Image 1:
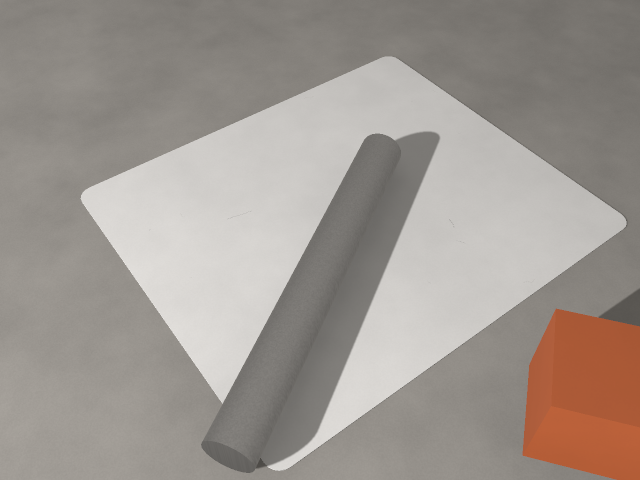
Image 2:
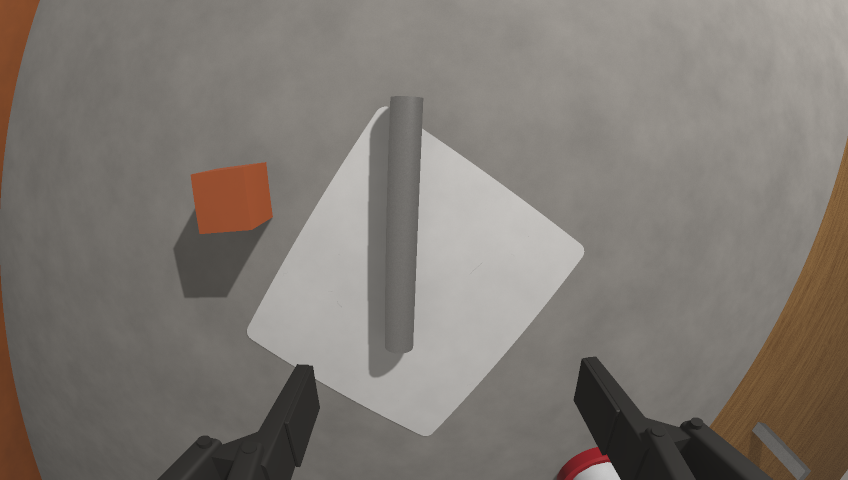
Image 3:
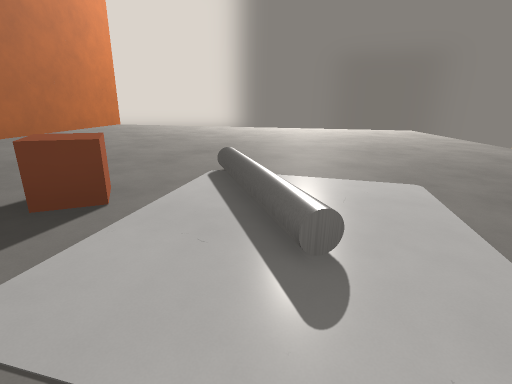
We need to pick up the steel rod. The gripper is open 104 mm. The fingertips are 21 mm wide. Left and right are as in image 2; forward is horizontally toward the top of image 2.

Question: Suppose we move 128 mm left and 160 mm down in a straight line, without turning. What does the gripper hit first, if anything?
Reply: Nothing
